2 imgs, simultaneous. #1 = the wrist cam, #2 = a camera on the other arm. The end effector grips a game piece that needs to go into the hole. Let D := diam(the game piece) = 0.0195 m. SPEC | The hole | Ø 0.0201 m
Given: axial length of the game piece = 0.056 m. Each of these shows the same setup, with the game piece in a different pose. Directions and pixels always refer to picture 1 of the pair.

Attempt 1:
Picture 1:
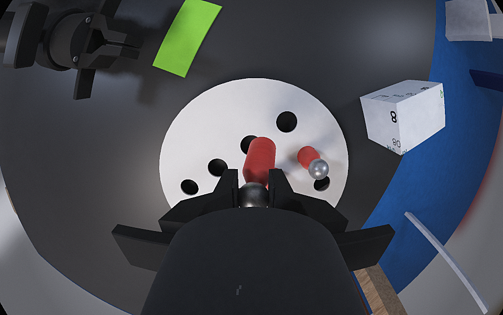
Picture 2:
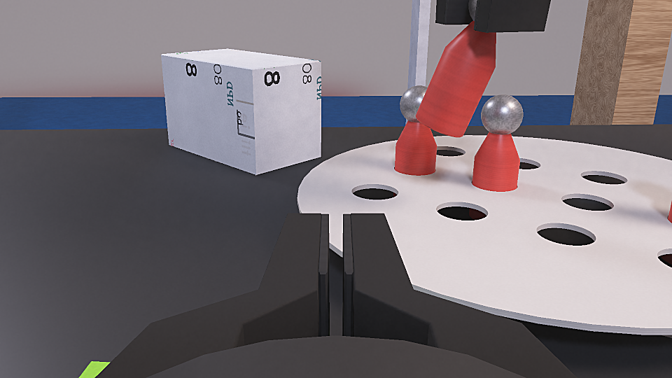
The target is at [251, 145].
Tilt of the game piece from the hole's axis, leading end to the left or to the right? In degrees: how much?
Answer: 14 degrees right
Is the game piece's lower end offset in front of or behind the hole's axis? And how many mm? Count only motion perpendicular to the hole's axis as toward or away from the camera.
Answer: 7.1 mm in front
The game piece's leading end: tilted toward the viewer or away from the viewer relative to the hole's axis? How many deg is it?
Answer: 15 degrees toward
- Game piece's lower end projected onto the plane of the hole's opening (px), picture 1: [259, 136]

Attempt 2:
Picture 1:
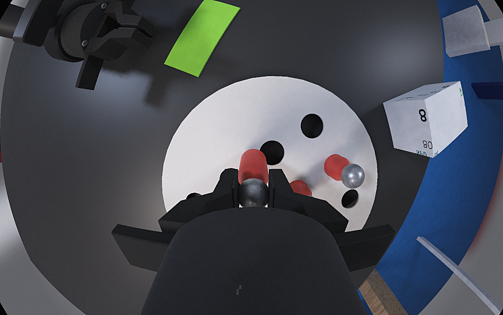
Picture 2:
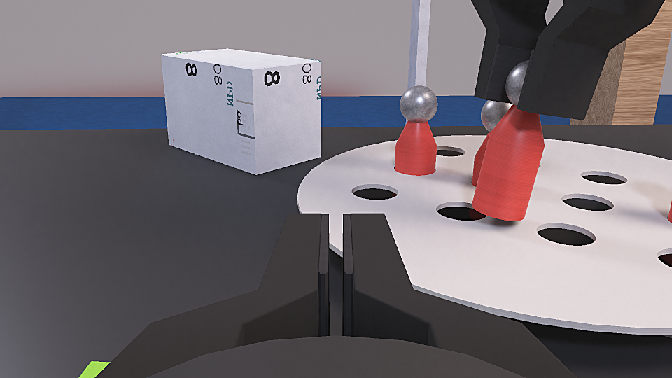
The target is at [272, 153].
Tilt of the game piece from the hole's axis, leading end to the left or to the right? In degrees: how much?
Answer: 0 degrees
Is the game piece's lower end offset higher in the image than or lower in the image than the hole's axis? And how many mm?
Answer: 5.2 mm lower
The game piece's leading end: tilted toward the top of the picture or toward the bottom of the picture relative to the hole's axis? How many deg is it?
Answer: 10 degrees up
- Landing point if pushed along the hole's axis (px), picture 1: [253, 159]
